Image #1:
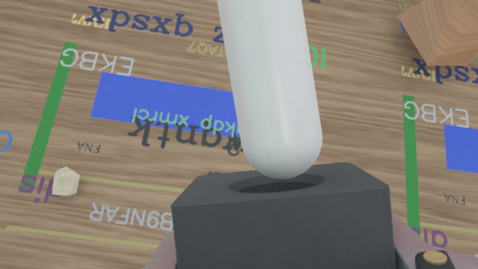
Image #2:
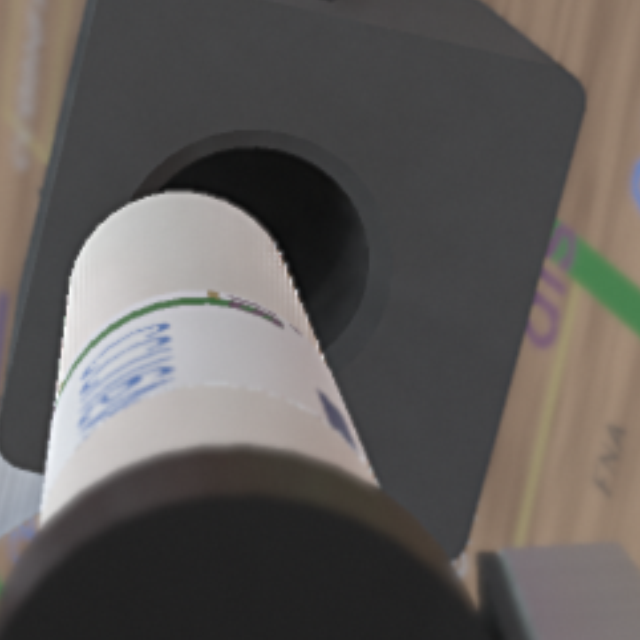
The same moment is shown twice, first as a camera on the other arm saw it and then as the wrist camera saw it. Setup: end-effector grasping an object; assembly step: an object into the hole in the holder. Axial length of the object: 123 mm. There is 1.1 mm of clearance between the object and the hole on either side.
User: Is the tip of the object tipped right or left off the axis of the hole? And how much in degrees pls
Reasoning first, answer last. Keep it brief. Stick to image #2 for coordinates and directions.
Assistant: Tip at x=177, y=284
50 mm back along its center line: x=193, y=399
If it were straight, that would be at x=196, y=446
The difference has a component of 4.2 px left
At about 13.69 px/mm, that's 4.2 / 13.69 = 0.3 mm
Its tail end leans asin(0.3 / 50) = 0° that way
Answer: 0°
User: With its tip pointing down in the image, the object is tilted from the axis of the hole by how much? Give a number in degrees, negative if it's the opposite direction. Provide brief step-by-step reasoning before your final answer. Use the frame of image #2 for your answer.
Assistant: Tip at x=177, y=284
50 mm back along its center line: x=193, y=399
If it were straight, that would be at x=196, y=446
The difference has a component of 46.4 px up in the image
At about 13.16 px/mm, that's 46.4 / 13.16 = 3.5 mm
Its tail end leans asin(3.5 / 50) = 4° that way, so its tip points down in the image
Answer: 4
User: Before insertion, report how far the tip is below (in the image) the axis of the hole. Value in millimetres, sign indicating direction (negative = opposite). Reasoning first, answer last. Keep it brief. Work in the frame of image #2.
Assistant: Tip at x=177, y=284, hole at x=252, y=266
Gap along the axis ≈ 2.2 mm
Pushed straight in, it lands at x=176, y=278
Its miss has a component of 13.6 px down in the image
Scale that way ≈ 10.32 px/mm
Offset = 13.6 / 10.32 = 1.3 mm
Answer: 1.3
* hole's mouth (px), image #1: x=276, y=182
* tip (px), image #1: x=287, y=177
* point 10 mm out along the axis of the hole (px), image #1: x=272, y=145
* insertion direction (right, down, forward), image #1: [0.10, 0.99, 0.06]
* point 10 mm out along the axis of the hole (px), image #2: x=258, y=292
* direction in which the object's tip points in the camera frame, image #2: [0.08, -0.08, 0.99]
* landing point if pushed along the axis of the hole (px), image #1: x=288, y=185
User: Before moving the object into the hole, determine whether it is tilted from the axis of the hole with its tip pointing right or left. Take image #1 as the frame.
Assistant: right
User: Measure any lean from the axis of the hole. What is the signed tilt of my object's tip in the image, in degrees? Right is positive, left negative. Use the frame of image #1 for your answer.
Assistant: 4°
